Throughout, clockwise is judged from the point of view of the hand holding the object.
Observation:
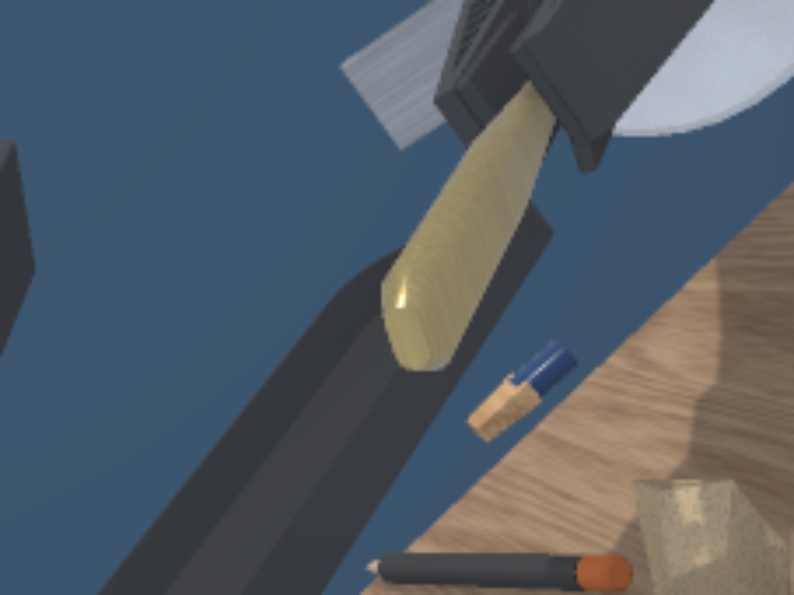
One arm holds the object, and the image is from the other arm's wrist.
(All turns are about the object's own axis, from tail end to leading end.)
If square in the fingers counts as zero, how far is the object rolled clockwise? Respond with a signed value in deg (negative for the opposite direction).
-18
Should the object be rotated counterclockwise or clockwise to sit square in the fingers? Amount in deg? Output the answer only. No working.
clockwise, 18°
